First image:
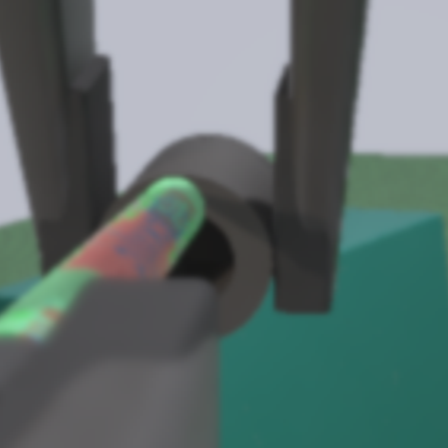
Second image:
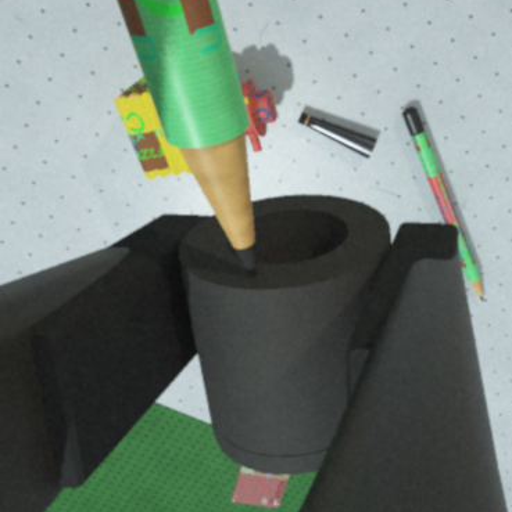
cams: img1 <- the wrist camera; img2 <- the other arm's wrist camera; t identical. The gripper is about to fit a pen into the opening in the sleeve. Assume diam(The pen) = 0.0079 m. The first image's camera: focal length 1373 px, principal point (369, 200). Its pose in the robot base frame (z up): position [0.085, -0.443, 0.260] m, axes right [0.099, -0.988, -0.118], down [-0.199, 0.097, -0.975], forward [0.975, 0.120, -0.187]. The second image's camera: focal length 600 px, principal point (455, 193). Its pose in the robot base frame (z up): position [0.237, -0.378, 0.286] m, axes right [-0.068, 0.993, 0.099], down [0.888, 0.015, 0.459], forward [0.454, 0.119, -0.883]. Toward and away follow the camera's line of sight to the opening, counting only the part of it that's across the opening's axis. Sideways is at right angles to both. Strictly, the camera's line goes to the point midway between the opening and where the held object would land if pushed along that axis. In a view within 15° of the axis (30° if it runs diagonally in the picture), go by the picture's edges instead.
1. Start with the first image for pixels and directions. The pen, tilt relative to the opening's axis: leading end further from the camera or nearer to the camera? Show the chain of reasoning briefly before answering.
If it were straight, the pen would be seen about 18° from end-on
It's seen about 9° from end-on
Its rear end leans 18 - 9 = 9° nearer to the camera, so its leading end points further from the camera
=> further

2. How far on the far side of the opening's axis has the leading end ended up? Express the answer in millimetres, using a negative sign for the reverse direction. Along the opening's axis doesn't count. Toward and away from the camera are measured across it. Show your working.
The first image: leading end at (187, 193), opening at (183, 261)
The second image: leading end at (253, 274), opening at (288, 234)
Let g be the gap along the axis, d the offset away from the first image's camera, and s the offset to the right in the first image
s ≈ -4.7 mm
In the first image it looks -9.0 mm out along the axis: 0.35 g + 0.94 d + 0.03 s = -9.0
In the second image it looks -4.1 mm out along the axis: 0.89 g + 0.29 d + 0.34 s = -4.1
Solving: g = 0.3 mm, d = -9.5 mm
=> -9.5

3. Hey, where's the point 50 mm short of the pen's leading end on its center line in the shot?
(142, 243)

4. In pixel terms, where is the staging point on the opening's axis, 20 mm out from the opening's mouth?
(157, 306)

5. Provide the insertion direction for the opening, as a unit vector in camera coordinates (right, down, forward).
[0.04, -0.26, 0.96]

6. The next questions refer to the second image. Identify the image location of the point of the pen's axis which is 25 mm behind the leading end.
(189, 66)

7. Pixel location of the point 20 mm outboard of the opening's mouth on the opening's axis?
(272, 83)

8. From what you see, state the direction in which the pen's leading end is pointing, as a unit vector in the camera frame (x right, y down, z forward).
[0.06, 0.85, 0.53]

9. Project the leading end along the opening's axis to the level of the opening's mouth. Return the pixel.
(254, 276)

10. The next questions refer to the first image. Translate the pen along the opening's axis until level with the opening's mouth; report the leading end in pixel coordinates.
(188, 192)

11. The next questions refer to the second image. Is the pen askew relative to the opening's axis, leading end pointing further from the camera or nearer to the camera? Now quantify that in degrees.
further, 6°
